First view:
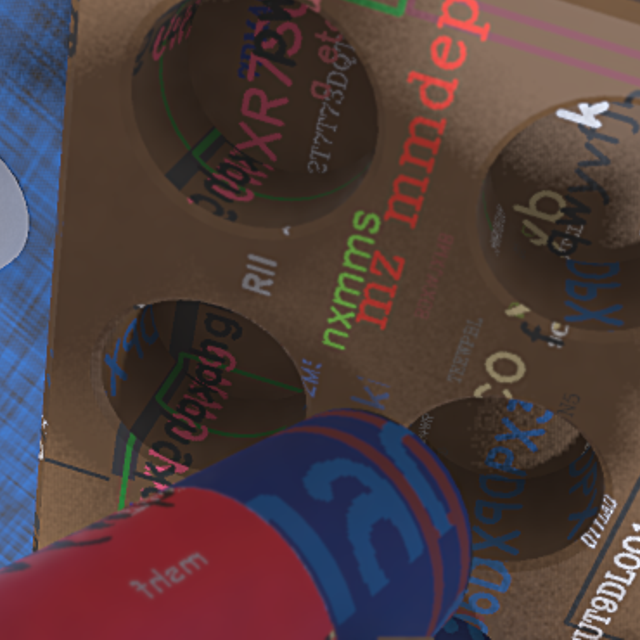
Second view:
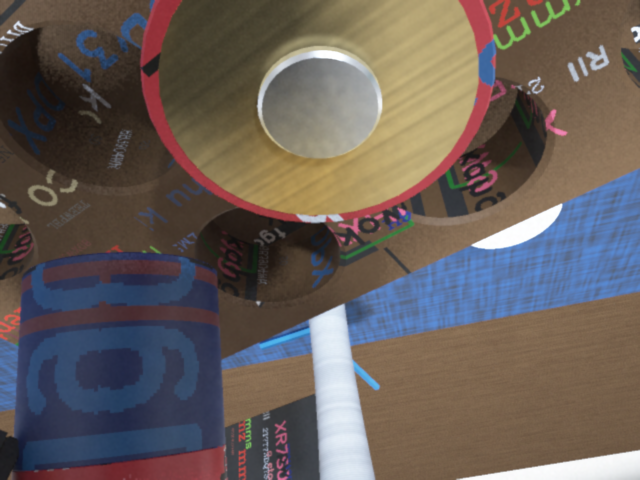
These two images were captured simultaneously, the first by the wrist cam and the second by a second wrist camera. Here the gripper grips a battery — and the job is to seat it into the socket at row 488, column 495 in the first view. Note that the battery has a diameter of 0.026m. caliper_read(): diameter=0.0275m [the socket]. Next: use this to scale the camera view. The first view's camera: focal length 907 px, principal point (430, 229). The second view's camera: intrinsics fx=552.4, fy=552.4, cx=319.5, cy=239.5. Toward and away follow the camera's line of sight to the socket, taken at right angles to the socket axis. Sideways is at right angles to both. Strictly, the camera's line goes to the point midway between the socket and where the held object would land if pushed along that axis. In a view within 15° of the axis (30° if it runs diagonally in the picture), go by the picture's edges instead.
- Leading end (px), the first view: (365, 524)
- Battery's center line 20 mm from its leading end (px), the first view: (245, 613)
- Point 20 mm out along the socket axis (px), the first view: (479, 619)
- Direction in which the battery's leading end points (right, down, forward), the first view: [0.47, -0.11, 0.88]
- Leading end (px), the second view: (124, 275)
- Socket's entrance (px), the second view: (92, 119)
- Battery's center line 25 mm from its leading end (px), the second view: (125, 461)
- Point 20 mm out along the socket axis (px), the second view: (50, 214)
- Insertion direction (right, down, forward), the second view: [-0.03, -0.72, 0.69]
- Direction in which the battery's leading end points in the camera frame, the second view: [-0.10, -0.95, 0.28]
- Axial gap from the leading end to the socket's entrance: 17.1 mm
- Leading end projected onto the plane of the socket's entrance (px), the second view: (146, 196)
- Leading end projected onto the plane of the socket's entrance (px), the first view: (394, 423)
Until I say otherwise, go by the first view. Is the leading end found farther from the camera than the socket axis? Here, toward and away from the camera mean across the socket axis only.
No
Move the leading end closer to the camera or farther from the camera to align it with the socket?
Farther
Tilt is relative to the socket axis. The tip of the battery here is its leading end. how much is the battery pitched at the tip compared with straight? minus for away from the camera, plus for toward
-16.1°
